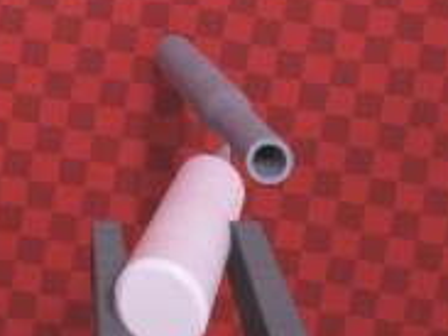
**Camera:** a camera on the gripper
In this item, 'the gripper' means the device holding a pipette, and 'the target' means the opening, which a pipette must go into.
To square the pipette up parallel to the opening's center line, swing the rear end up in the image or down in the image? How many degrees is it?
down, 1 degree
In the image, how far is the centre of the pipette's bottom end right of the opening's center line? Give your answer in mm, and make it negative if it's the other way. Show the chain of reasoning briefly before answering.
Tip at (227, 147), opening at (269, 161)
Gap along the axis ≈ 5.1 mm
Pushed straight in, it lands at (221, 140)
Its miss has a component of 48.3 px left
Scale that way ≈ 4.2 px/mm
Offset = 48.3 / 4.2 = 11.5 mm
=> -11.5
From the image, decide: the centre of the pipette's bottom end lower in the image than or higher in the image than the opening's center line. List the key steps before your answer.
Tip at (227, 147), opening at (269, 161)
Gap along the axis ≈ 5.1 mm
Pushed straight in, it lands at (221, 140)
Its miss has a component of 21.1 px up in the image
Scale that way ≈ 4.18 px/mm
Offset = 21.1 / 4.18 = 5.0 mm
=> higher
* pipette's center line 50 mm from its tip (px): (190, 233)
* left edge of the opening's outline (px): (252, 161)
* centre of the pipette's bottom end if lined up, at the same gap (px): (276, 169)
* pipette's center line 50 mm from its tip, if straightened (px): (305, 247)
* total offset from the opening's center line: 12.6 mm
